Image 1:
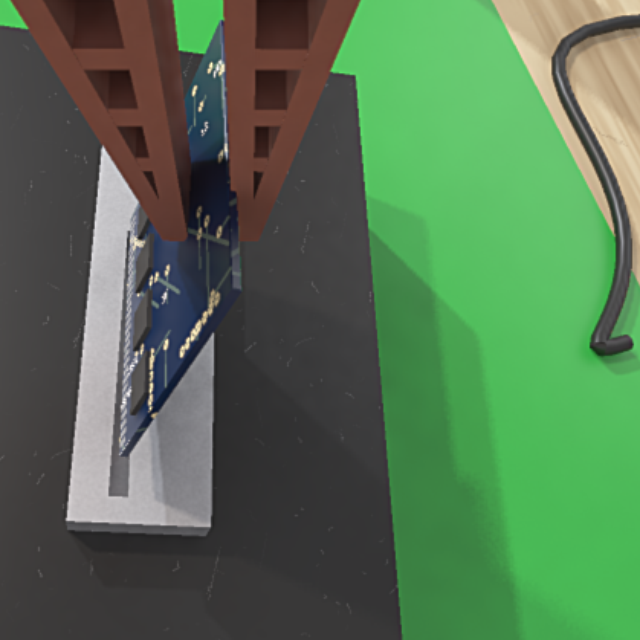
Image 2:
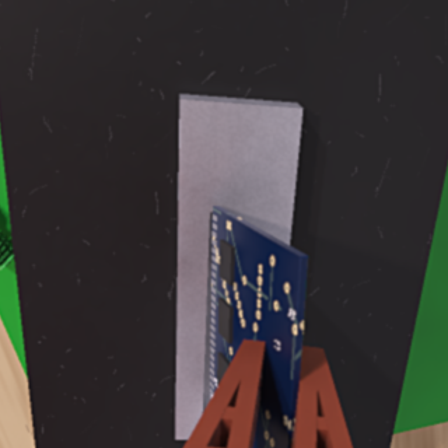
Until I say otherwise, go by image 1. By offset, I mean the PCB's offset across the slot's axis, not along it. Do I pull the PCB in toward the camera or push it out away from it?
Pull it in toward the camera, 3.6 mm.
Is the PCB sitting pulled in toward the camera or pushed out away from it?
Pushed out away from the camera, 3.6 mm.
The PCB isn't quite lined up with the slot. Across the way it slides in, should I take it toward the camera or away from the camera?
toward
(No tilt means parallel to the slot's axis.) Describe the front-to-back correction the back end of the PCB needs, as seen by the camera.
Leaning toward the camera
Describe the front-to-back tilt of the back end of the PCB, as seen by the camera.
Leaning away from the camera
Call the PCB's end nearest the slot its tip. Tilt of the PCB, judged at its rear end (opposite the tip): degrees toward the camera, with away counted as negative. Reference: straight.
-9°
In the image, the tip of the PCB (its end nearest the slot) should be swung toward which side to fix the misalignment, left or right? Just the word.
right
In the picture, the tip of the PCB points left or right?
left
